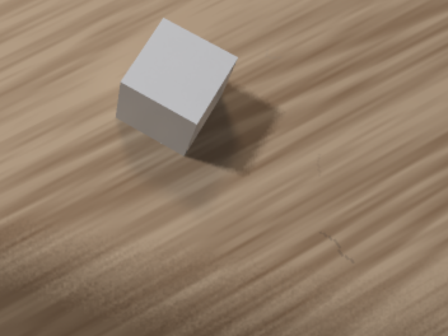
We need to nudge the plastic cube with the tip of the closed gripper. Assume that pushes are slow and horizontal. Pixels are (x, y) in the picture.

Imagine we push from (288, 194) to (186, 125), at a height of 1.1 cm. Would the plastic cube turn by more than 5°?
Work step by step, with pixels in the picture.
In the picture, it goes mostly left.
The center of mass is at (174, 88).
The push's line passes below the center of mass.
Pushing left, below the center of mass, turns it clockwise.
Answer: Yes.
